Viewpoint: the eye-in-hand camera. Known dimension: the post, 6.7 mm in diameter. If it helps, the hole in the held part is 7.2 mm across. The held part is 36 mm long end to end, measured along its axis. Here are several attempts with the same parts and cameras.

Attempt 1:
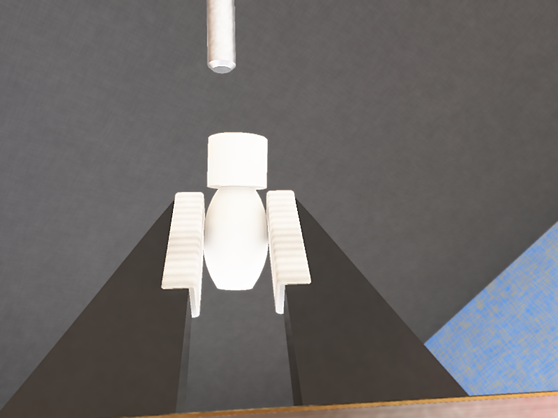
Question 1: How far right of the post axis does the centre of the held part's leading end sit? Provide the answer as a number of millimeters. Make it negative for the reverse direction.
3.5

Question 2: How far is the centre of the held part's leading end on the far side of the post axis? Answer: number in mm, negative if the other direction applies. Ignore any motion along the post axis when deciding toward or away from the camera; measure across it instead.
2.3

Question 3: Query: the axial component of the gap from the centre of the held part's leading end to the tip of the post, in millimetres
16.1 mm

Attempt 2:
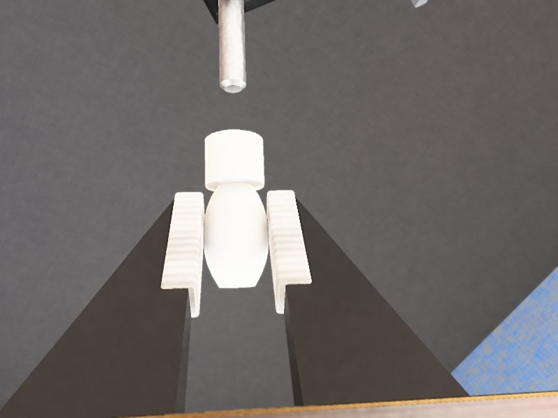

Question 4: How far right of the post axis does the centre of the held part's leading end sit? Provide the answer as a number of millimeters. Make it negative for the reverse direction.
0.0

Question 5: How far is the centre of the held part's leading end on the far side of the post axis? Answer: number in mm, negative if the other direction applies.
-1.7

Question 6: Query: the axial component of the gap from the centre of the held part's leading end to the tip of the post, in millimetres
14.2 mm

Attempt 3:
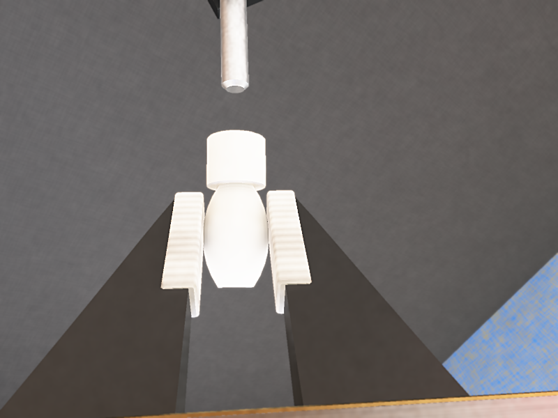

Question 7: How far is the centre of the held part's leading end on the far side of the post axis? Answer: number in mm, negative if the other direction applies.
1.7

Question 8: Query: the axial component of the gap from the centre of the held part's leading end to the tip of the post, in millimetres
12.1 mm

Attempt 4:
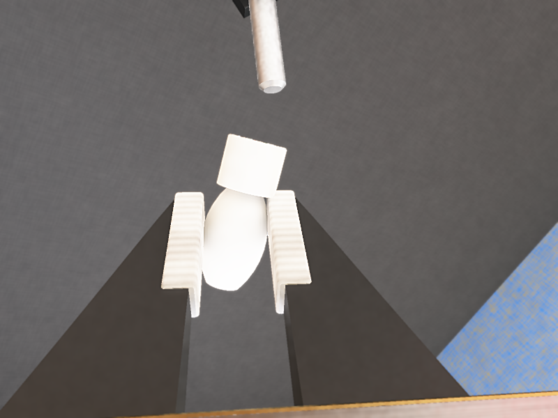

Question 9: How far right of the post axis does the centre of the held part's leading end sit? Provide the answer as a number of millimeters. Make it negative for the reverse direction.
-4.9

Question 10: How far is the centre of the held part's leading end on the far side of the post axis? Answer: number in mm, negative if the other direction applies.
-0.7

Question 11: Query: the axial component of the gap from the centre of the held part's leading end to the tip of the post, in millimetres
12.4 mm

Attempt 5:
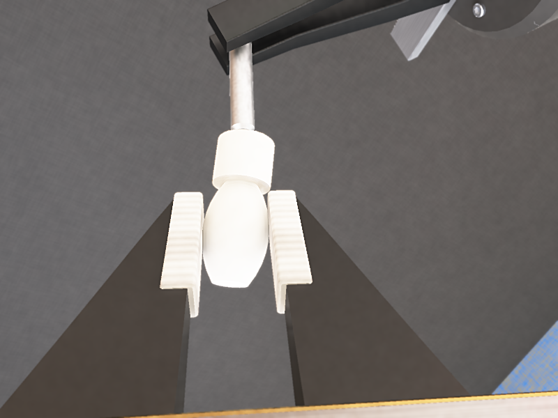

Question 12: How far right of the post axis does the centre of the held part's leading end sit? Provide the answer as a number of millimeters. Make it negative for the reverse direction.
0.9

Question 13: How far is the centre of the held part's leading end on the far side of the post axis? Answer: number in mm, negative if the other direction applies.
-11.1

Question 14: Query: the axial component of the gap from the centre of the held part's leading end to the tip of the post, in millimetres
8.5 mm

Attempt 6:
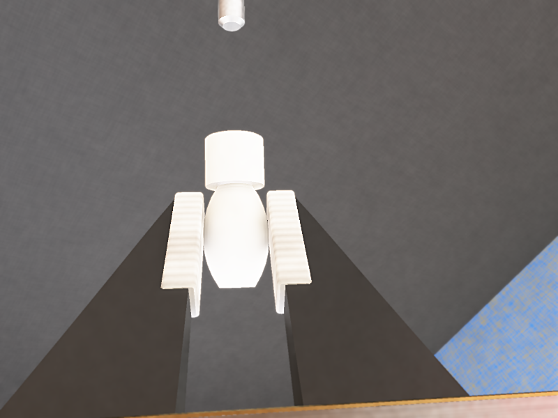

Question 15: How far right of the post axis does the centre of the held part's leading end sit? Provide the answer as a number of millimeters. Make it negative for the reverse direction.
0.0

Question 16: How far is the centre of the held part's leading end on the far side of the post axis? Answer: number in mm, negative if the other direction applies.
0.0

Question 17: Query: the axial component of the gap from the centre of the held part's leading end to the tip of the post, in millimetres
29.5 mm

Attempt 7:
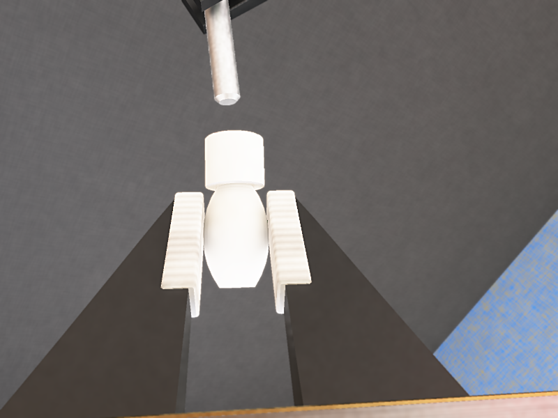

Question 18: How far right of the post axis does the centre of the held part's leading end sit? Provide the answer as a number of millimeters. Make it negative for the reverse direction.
0.4

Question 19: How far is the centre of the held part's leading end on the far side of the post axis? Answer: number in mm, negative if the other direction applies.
-5.3

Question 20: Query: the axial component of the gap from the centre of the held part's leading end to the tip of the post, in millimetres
11.6 mm

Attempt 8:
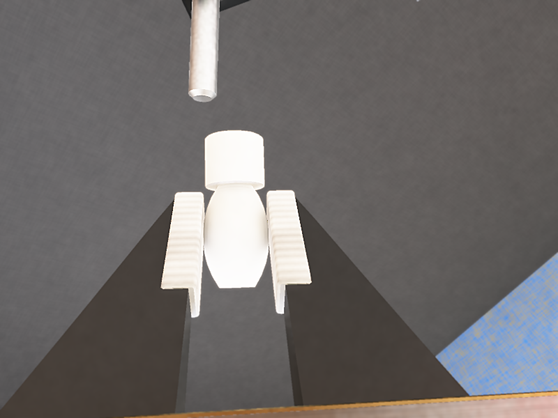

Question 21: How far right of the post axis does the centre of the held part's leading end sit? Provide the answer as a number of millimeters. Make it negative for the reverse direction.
7.9

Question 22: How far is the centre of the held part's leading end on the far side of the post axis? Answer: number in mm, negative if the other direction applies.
3.0

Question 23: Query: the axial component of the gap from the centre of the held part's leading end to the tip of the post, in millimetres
8.7 mm
